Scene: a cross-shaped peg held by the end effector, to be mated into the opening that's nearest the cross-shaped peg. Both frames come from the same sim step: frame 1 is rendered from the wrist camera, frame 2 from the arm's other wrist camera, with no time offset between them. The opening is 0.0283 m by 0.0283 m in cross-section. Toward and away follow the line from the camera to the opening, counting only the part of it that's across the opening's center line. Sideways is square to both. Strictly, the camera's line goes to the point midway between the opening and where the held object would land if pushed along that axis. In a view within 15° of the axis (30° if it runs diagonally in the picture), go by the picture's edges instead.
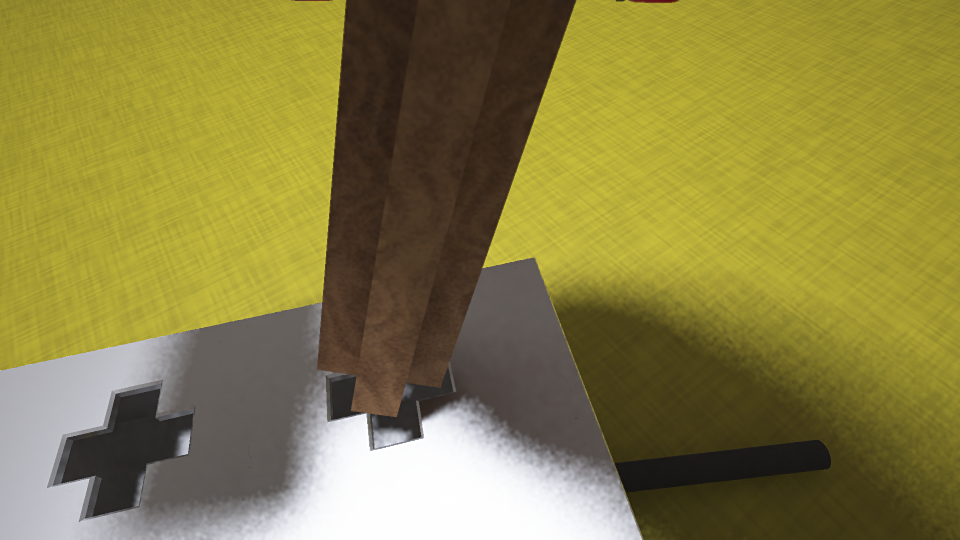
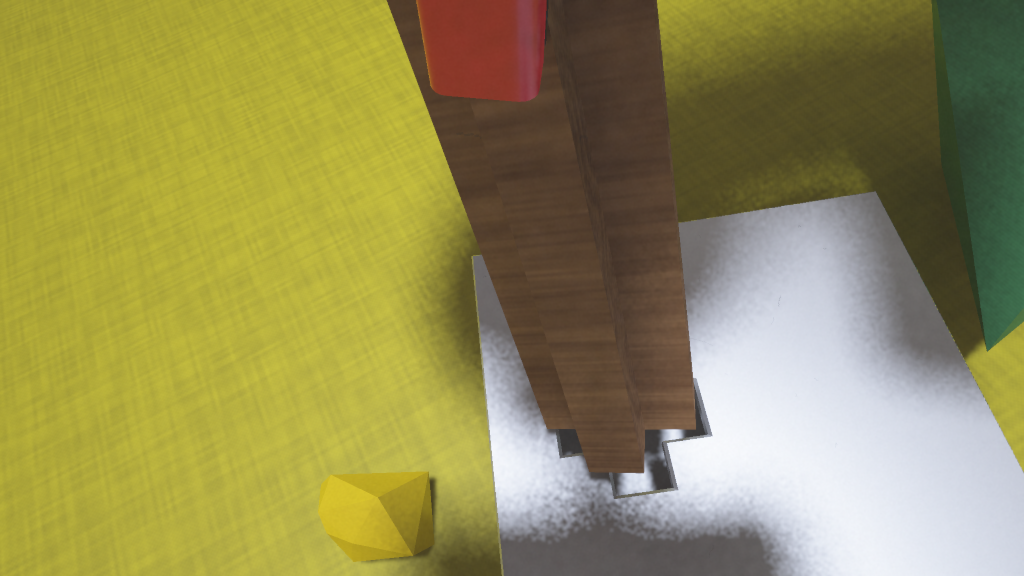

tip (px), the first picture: (382, 361)
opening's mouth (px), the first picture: (389, 383)
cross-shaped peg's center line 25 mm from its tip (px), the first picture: (399, 283)
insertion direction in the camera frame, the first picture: [0.06, 0.62, 0.79]
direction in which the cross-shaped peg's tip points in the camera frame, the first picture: [-0.25, 0.73, 0.64]
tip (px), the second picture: (620, 407)
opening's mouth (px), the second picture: (629, 417)
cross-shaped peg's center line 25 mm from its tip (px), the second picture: (598, 314)
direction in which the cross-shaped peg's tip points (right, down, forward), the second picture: [0.25, 0.73, 0.64]
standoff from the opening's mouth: 7 mm
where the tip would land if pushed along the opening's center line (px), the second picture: (618, 418)
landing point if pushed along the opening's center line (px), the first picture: (388, 375)
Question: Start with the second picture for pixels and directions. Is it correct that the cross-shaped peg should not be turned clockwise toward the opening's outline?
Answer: Yes
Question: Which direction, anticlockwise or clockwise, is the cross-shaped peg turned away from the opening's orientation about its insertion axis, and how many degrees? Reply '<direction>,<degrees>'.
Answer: clockwise,13
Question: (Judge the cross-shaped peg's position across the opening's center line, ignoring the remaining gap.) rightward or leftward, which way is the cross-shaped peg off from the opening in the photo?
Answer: leftward
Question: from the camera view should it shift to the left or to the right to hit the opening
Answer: to the right
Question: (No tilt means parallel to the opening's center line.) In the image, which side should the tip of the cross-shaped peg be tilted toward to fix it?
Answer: Left
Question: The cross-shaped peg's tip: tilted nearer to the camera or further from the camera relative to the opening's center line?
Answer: nearer
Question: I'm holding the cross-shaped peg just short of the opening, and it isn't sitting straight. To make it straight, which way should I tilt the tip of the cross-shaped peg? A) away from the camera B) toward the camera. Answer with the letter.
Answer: A
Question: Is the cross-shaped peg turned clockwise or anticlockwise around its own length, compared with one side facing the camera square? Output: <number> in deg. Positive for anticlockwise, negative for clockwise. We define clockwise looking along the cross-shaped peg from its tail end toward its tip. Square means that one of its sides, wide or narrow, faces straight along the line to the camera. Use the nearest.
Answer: -13
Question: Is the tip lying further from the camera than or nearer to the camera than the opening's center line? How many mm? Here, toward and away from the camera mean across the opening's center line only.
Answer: 1 mm nearer
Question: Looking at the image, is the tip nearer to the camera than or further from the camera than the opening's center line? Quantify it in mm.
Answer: 1 mm nearer
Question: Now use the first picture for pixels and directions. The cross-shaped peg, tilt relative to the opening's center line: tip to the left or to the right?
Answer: left
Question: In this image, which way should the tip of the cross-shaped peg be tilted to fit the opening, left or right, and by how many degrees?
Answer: Right, 21 degrees
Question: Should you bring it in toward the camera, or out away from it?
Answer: In toward the camera
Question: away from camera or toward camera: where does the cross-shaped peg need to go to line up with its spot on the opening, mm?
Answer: toward camera, 2 mm
